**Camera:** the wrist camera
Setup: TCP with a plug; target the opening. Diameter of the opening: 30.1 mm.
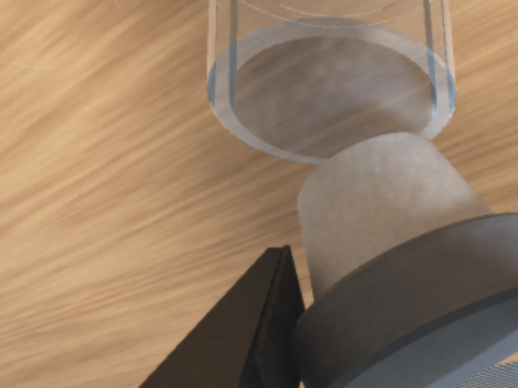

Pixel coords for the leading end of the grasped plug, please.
(368, 182)
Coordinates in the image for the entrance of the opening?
(335, 106)
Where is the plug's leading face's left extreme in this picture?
(297, 207)
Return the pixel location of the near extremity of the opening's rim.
(330, 36)
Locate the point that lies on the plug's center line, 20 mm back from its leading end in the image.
(421, 293)
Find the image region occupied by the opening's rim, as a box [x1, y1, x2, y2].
[229, 36, 436, 159]
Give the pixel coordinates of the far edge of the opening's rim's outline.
(339, 159)
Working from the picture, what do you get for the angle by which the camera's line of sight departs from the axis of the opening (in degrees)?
56
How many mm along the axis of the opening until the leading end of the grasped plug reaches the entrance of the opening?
9 mm
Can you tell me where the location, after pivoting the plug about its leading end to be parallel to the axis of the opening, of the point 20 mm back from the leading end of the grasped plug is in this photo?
(373, 304)
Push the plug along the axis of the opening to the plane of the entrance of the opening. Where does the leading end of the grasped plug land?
(366, 132)
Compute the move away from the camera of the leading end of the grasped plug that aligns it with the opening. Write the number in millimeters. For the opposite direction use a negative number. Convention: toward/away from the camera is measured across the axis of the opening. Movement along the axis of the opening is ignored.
-7
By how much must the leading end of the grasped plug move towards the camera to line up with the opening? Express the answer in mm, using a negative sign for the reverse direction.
7
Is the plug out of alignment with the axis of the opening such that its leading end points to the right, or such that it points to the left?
Left
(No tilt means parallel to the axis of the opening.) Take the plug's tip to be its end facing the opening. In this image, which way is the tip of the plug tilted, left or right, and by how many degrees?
Left, 21 degrees
